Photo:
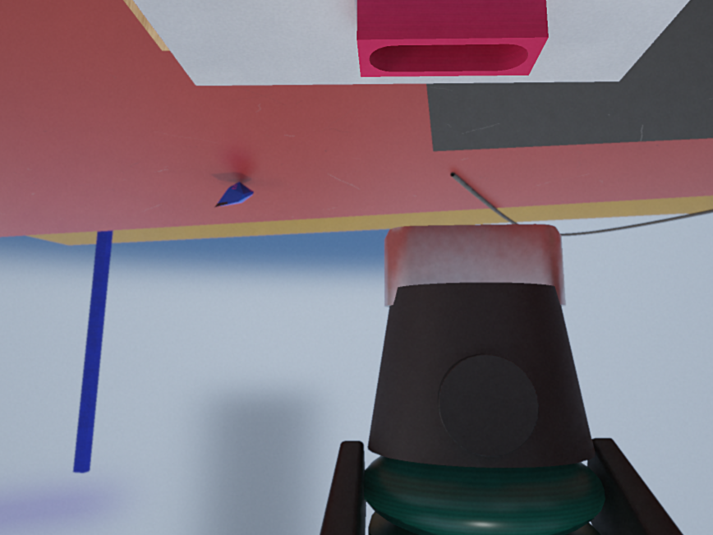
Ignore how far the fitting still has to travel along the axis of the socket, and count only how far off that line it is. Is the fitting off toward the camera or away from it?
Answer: toward

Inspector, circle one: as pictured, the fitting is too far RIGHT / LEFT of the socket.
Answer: Right

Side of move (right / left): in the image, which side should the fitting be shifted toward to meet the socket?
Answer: Left
